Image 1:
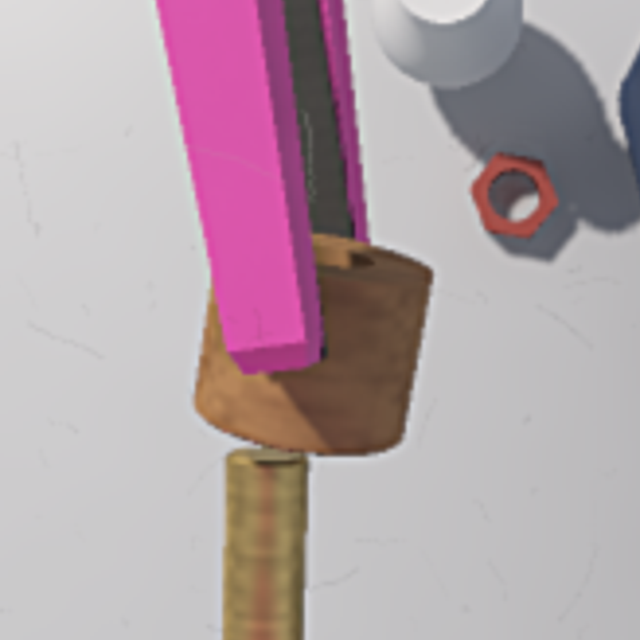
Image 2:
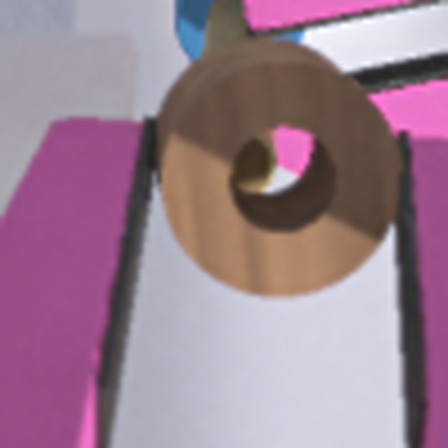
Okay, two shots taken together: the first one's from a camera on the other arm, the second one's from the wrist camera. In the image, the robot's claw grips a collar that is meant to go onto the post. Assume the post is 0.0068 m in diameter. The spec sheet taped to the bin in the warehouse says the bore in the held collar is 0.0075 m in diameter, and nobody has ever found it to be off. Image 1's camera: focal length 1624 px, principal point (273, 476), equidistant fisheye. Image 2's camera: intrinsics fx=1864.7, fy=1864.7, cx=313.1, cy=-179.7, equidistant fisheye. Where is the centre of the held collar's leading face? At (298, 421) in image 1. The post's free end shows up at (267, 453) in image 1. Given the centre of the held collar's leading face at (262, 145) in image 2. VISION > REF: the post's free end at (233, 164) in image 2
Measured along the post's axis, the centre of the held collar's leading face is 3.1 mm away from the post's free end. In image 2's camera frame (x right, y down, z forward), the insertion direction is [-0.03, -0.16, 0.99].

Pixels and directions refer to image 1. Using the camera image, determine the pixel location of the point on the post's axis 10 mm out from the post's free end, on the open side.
(271, 329)
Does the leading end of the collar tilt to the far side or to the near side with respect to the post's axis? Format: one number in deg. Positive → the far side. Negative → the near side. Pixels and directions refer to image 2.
9
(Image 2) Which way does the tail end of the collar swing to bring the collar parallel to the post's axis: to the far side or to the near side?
Far side
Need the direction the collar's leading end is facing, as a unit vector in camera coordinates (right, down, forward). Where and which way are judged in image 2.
[-0.13, -0.02, 0.99]
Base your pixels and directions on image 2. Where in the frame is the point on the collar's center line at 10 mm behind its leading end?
(277, 171)
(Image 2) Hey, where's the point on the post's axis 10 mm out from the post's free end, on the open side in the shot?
(231, 210)
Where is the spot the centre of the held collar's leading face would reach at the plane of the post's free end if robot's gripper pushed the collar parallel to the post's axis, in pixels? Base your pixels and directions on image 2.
(262, 131)
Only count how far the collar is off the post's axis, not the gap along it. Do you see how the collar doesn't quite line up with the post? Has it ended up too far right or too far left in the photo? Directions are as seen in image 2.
It's ended up too far right.
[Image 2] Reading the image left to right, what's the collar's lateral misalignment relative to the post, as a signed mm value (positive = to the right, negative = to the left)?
+2.2 mm
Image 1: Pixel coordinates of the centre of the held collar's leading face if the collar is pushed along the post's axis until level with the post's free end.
(297, 460)
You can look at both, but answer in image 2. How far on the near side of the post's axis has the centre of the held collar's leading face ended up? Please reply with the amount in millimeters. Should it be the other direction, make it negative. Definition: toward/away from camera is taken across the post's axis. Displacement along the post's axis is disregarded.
2.8
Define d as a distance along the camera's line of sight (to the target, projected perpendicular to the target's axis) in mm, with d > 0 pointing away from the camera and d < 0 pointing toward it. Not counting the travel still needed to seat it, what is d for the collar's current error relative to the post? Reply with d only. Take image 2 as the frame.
-2.8
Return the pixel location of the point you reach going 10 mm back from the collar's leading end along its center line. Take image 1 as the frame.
(318, 298)
